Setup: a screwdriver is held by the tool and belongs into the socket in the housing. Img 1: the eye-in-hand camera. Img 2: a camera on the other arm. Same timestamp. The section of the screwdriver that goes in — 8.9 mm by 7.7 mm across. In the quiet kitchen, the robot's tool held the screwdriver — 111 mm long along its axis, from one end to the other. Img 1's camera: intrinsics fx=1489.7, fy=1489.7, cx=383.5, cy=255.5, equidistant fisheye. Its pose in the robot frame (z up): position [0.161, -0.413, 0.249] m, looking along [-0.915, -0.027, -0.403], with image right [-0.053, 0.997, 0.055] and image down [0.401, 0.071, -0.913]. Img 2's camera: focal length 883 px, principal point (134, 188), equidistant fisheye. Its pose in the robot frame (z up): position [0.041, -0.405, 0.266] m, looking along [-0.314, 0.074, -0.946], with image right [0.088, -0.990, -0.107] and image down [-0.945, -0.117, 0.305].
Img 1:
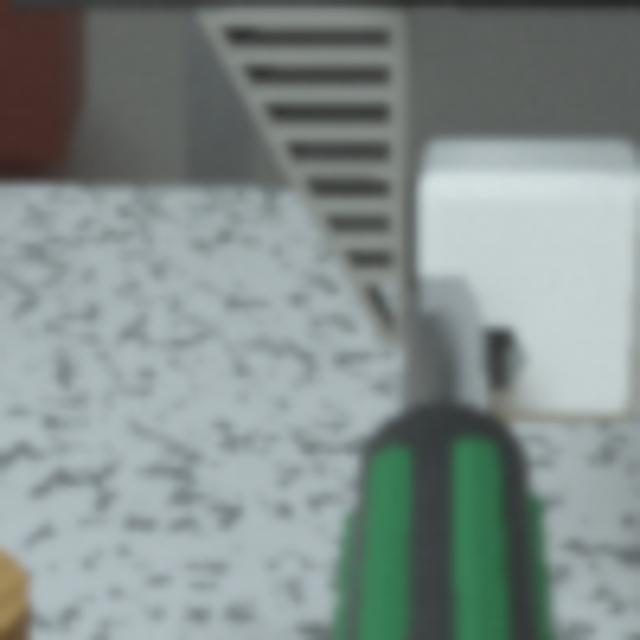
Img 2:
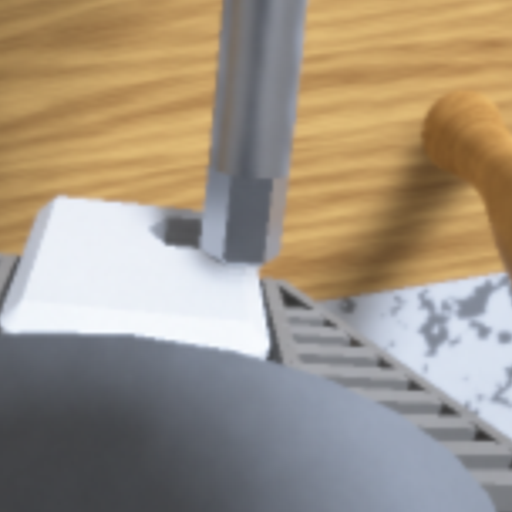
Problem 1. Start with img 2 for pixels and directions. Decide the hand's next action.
Tilt the screwdriver's rear end 6.4 deg nearer to the camera, pivoting on its tip. Move the screwdriver 6.3 mm to the left and 7.3 mm further from the camera. Then push it straight in.
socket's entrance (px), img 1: (489, 358)
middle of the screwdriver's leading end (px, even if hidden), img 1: (442, 301)
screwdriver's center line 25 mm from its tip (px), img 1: (443, 418)
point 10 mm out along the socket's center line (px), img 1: (491, 395)
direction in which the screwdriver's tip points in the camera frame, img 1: [0.03, -0.45, 0.89]
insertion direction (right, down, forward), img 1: [0.05, -0.35, 0.94]
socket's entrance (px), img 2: (187, 232)
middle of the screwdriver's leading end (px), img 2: (239, 255)
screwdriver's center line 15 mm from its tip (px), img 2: (253, 122)
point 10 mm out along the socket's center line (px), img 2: (196, 153)
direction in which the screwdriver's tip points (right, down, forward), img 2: [-0.07, 0.96, 0.26]
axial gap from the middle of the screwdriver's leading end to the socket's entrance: 1.3 mm
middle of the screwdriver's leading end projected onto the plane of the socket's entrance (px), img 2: (238, 266)
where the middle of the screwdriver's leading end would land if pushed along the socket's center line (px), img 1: (442, 297)
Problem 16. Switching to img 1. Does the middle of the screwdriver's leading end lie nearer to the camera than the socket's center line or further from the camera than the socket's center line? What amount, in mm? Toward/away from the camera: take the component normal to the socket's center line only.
7.9 mm nearer
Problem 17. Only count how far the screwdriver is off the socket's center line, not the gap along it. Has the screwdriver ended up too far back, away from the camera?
No
